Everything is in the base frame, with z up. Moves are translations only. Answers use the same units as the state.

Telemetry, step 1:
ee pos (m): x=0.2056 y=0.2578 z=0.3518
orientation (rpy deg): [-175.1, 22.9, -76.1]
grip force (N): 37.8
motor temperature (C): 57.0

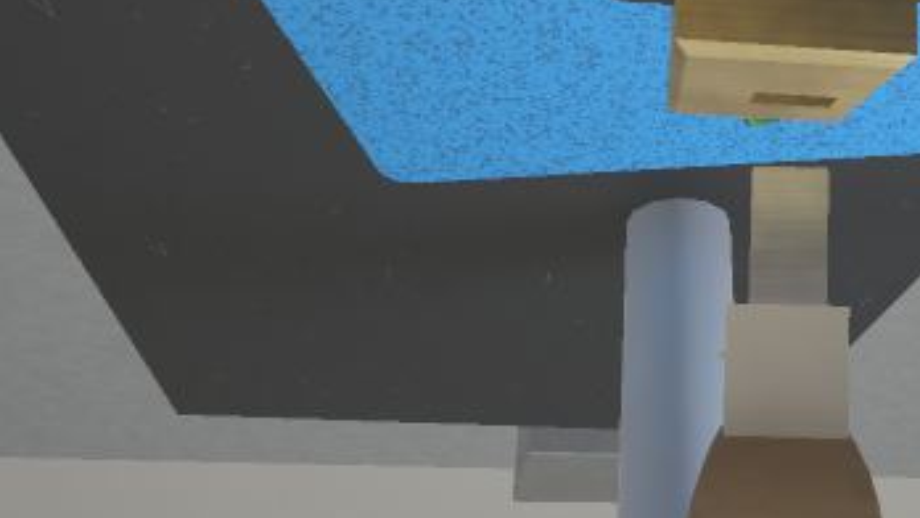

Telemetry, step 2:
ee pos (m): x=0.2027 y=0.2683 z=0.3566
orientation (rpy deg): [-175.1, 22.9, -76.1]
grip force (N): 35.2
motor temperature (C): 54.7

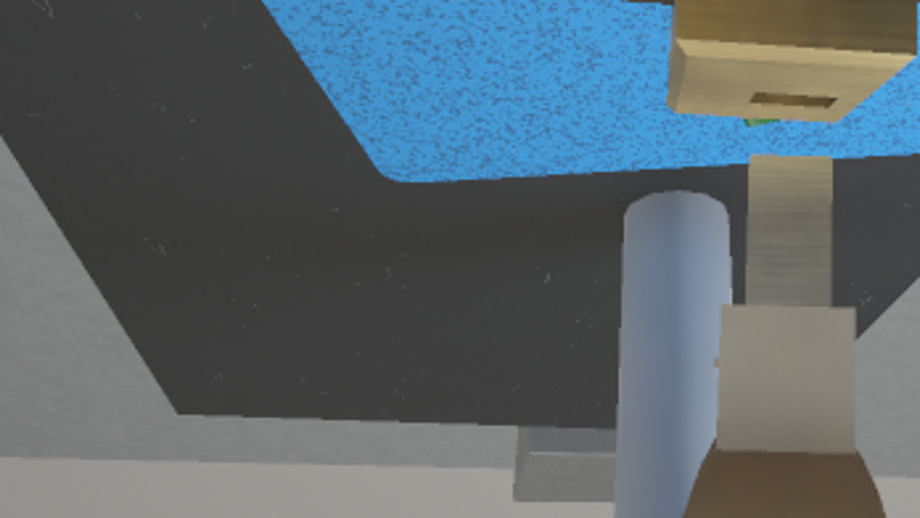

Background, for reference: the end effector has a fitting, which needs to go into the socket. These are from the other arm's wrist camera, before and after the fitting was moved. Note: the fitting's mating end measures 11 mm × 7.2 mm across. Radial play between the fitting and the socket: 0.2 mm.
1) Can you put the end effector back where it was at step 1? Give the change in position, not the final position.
x=0.0029 y=-0.0105 z=-0.0048
